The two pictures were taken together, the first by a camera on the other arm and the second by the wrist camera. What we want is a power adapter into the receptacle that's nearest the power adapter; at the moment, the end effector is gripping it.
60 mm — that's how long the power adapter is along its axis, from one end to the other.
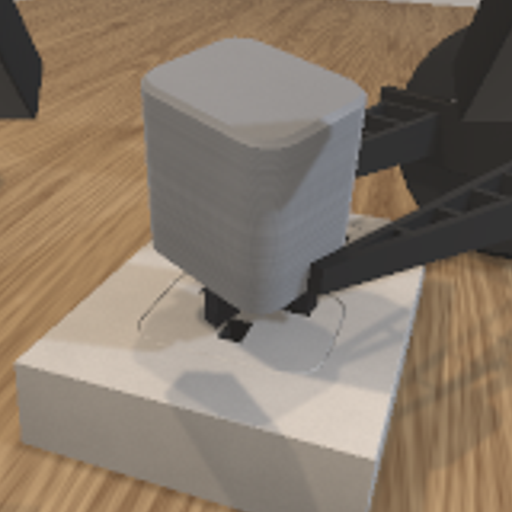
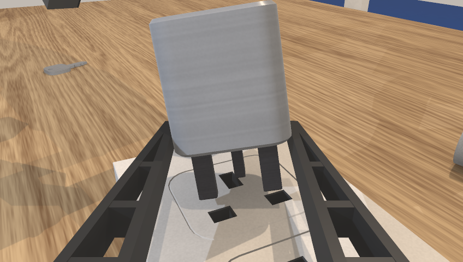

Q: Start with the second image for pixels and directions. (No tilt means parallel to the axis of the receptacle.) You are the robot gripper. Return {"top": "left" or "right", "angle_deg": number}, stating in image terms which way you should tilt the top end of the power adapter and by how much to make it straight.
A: {"top": "right", "angle_deg": 9}

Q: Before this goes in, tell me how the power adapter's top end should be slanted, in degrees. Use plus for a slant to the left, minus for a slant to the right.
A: -9°

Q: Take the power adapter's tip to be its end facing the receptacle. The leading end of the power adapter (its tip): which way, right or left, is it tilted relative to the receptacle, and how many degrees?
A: Right, 9°

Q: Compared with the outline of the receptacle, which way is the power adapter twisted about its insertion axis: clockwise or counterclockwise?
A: It's twisted clockwise.

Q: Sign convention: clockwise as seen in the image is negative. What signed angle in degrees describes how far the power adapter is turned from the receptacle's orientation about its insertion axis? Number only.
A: -25

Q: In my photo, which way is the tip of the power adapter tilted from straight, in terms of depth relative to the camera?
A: Toward the camera
